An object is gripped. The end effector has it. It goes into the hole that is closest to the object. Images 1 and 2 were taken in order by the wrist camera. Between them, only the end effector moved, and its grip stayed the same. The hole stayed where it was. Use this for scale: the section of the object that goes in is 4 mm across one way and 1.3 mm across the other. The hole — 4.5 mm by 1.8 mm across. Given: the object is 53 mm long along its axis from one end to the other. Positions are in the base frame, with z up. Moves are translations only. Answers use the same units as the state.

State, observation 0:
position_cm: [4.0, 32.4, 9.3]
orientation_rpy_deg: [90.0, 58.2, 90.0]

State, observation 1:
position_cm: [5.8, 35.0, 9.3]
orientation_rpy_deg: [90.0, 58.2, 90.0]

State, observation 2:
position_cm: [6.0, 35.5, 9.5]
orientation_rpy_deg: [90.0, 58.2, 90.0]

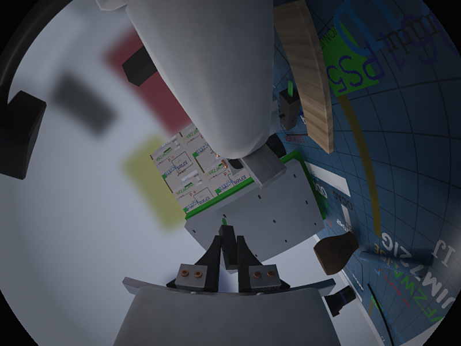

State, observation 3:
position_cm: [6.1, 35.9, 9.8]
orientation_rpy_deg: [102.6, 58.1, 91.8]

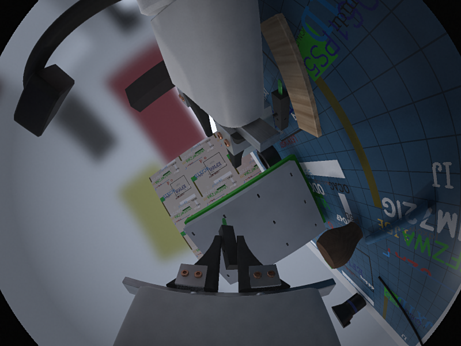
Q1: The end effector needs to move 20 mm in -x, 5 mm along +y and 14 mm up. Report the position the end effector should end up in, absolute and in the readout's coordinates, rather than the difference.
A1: [4.1, 36.4, 11.2]

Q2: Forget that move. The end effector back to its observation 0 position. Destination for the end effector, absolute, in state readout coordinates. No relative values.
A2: [4.0, 32.4, 9.3]
